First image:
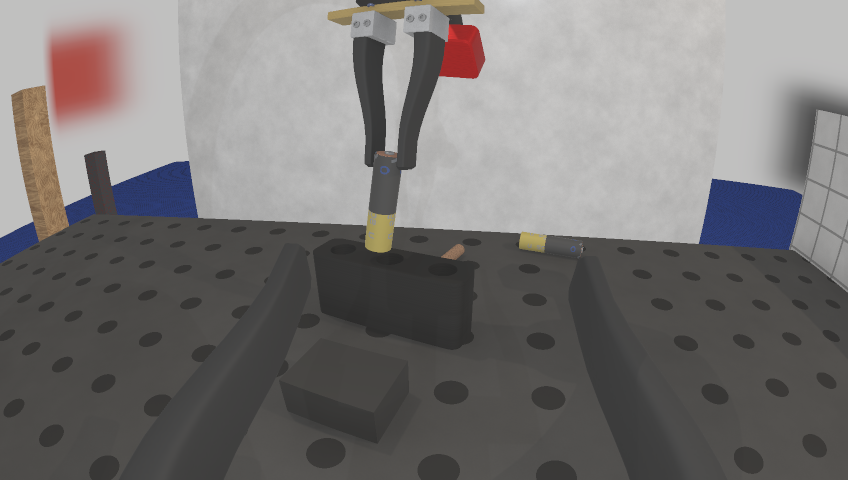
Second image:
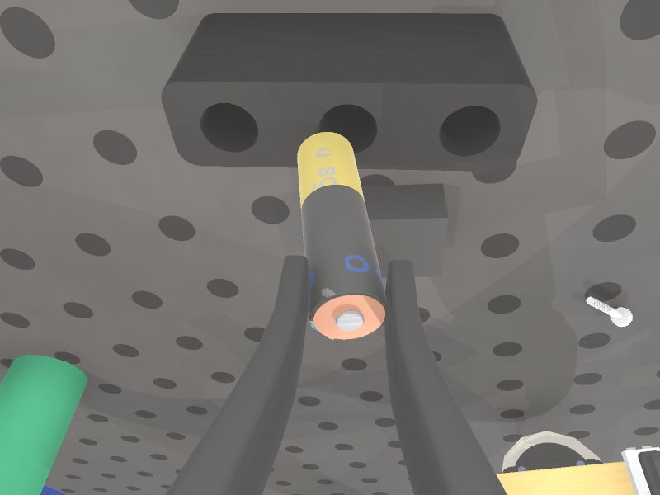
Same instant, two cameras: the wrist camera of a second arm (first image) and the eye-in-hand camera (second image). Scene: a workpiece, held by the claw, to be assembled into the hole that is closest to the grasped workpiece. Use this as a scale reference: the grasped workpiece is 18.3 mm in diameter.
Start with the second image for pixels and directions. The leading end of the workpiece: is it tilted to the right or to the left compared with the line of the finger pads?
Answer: Left

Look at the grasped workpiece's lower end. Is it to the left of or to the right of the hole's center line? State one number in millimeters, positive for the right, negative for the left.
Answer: -6.7

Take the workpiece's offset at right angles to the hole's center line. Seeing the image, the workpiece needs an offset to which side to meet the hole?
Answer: The right

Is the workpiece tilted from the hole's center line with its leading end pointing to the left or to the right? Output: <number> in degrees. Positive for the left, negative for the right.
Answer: 8

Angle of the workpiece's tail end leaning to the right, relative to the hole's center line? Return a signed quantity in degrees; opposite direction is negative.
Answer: 8

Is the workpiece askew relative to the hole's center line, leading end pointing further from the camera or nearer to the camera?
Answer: Further

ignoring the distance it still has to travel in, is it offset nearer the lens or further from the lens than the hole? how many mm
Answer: further from the lens, 4.2 mm

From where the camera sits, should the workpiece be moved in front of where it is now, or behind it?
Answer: in front
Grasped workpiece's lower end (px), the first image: [377, 246]
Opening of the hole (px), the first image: [389, 258]
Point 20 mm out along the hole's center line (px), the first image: [388, 231]
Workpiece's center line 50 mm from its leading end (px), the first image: [386, 176]
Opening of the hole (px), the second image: [347, 130]
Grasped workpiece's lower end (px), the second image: [325, 156]
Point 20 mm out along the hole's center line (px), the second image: [345, 168]
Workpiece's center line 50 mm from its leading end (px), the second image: [342, 269]
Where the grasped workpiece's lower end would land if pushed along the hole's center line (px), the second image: [327, 139]
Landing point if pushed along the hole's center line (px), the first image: [378, 259]

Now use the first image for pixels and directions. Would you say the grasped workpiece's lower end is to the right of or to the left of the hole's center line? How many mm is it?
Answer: Left, 7.9 mm

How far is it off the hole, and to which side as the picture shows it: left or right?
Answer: 7.9 mm to the left
